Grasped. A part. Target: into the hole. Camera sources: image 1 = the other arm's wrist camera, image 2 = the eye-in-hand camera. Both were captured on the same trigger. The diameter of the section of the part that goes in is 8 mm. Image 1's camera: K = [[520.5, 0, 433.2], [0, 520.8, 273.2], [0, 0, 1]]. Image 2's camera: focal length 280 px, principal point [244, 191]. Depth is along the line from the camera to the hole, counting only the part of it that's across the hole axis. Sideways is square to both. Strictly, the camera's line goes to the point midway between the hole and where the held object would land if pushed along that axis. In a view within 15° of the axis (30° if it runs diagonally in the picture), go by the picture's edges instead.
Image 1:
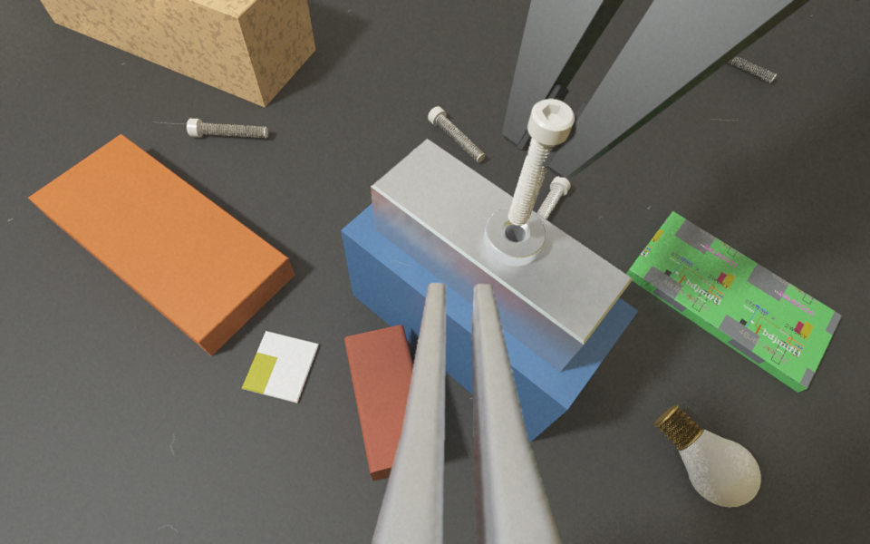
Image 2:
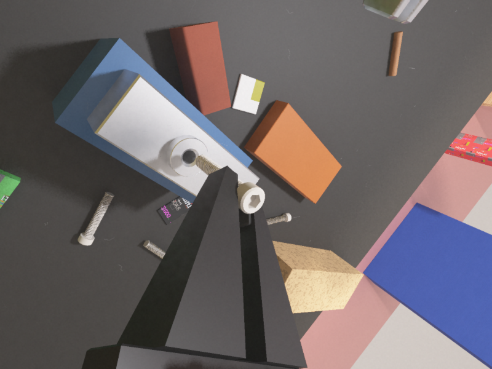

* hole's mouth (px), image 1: [516, 231]
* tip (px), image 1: [518, 217]
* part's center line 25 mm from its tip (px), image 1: [532, 174]
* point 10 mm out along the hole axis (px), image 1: [521, 216]
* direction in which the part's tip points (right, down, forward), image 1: [-0.05, 0.48, 0.88]
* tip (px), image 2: [201, 161]
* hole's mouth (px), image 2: [190, 157]
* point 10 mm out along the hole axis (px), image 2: [197, 163]
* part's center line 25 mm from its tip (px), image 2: [222, 177]
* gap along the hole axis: 12.3 mm
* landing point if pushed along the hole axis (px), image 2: [192, 154]
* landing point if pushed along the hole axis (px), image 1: [512, 235]
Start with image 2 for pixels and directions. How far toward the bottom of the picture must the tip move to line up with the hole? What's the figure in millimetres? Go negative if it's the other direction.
+1.8
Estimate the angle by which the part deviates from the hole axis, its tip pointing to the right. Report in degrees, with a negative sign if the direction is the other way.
0
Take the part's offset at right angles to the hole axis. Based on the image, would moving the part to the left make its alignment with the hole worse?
No
